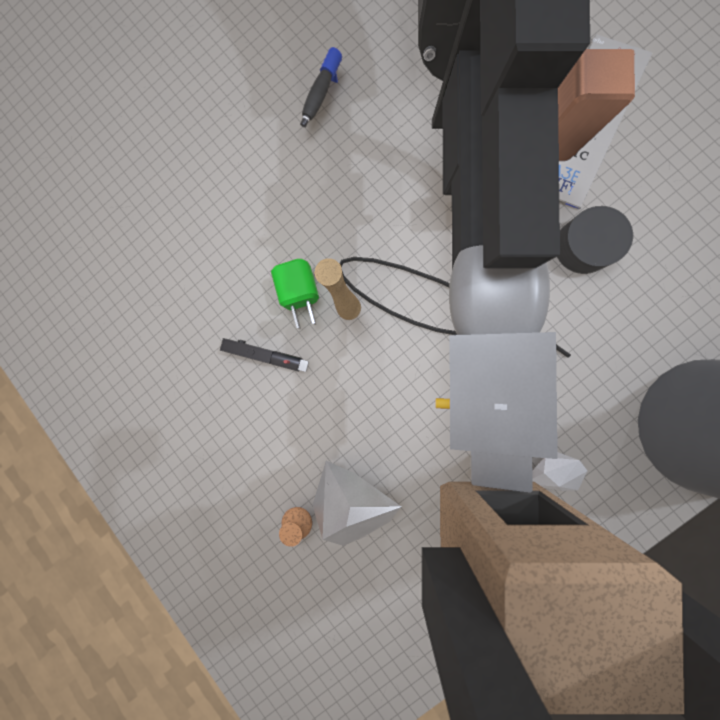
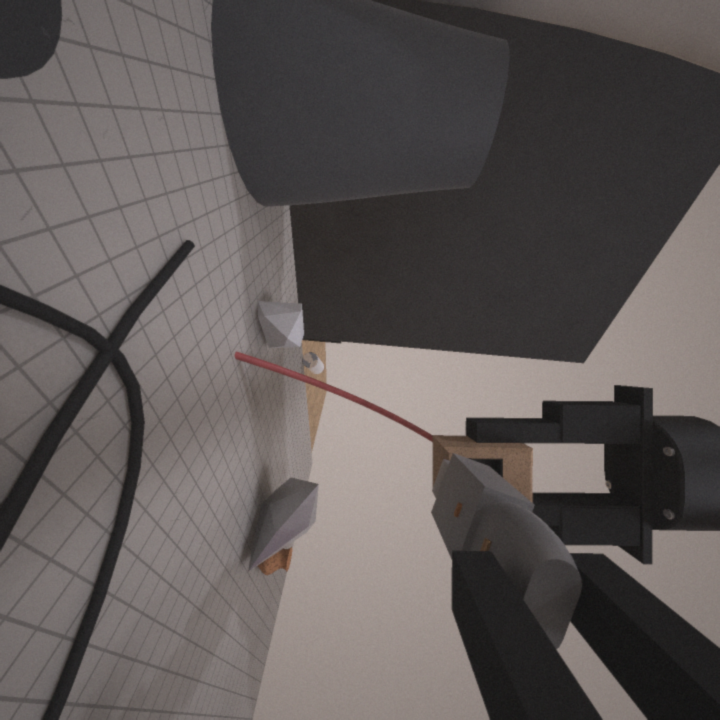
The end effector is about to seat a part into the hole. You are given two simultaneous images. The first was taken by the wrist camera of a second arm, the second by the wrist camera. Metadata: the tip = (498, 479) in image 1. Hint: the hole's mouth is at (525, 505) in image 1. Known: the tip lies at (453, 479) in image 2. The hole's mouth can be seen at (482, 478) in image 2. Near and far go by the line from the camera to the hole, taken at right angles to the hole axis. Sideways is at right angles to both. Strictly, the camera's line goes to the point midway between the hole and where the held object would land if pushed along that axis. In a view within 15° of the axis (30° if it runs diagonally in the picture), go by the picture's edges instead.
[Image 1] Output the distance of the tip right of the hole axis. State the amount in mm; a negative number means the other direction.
-7.8
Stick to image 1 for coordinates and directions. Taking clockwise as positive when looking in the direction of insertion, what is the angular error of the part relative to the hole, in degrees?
20°
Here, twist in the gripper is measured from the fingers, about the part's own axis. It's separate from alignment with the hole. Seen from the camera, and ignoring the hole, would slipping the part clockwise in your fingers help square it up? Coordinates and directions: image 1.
No
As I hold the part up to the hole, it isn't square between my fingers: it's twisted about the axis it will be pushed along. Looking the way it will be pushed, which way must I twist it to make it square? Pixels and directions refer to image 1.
Counterclockwise
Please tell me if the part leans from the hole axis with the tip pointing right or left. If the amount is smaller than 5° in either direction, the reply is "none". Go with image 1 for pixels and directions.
none
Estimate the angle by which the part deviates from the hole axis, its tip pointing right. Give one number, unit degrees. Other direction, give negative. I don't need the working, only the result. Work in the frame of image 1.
0
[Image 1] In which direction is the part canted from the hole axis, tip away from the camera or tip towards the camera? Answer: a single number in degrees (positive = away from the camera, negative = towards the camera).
0
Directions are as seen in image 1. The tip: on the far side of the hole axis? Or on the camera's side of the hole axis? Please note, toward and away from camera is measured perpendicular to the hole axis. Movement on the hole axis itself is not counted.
far side
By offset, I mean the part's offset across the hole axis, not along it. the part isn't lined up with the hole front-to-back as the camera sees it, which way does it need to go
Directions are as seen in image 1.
forward, toward the camera
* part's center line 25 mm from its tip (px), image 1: (497, 408)
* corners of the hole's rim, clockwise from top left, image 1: (478, 491), (538, 491), (582, 523), (508, 523)
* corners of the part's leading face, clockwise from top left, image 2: (443, 459), (473, 470), (462, 500), (432, 489)
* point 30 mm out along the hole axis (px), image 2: (510, 505)
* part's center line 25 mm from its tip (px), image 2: (469, 502)
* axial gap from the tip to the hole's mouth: 1.6 mm
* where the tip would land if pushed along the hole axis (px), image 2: (452, 478)
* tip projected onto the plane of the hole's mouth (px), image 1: (498, 483)
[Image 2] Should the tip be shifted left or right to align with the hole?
right
